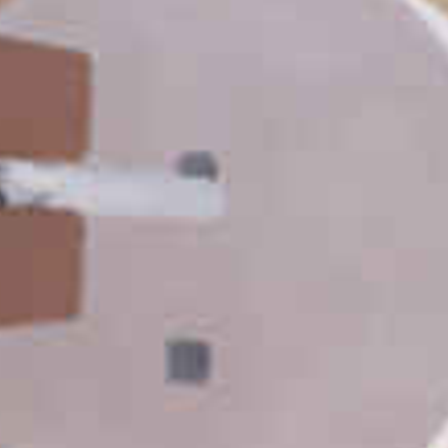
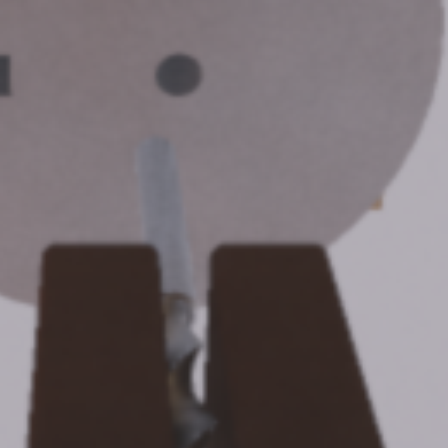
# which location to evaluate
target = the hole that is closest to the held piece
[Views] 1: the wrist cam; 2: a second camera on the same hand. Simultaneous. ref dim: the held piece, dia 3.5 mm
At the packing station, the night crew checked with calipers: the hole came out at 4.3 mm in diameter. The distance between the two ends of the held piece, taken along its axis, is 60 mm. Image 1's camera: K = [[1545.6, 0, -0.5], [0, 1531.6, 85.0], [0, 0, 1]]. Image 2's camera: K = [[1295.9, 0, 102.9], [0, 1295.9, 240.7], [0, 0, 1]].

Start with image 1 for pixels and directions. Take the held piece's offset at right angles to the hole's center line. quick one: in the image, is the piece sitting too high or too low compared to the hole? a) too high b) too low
b
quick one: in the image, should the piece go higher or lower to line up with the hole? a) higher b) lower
a
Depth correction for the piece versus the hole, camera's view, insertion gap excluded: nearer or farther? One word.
farther
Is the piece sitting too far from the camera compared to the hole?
No
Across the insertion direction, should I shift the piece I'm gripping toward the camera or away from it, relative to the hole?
I should shift it away from the camera.
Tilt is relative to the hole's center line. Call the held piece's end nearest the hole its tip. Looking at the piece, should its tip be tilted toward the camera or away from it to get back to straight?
away
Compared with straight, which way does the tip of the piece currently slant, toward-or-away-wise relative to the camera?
Toward the camera
